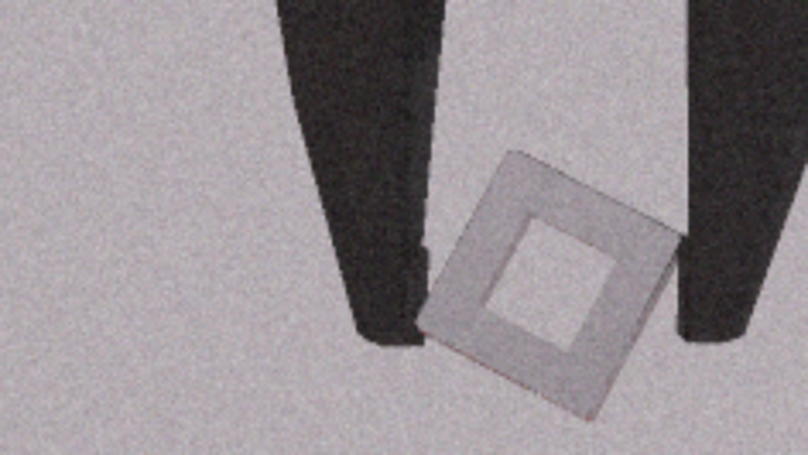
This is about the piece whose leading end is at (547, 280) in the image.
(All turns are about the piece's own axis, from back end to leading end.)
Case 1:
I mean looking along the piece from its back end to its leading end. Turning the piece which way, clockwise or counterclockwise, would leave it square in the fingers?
Clockwise
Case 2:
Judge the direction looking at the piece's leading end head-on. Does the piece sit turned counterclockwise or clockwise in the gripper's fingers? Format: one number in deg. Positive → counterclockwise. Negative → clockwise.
-27
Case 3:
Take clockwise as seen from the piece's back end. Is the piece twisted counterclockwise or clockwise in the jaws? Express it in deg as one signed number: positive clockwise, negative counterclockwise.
-27
